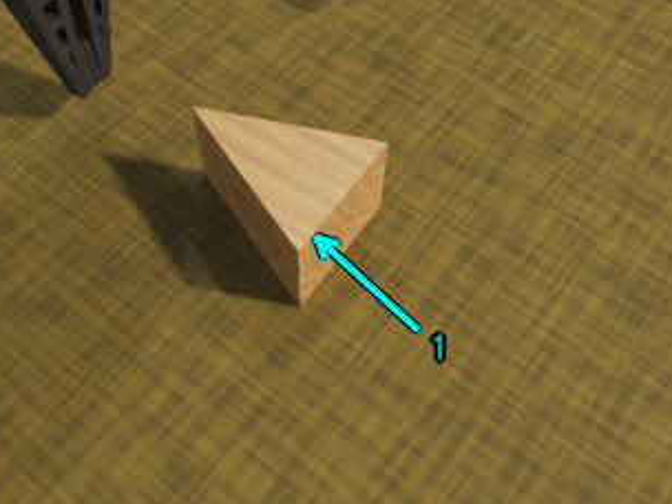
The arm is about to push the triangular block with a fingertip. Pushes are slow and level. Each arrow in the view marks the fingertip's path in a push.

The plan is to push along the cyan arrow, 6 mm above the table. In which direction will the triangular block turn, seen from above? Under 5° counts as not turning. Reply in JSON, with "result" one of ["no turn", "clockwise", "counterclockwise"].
{"result": "no turn"}
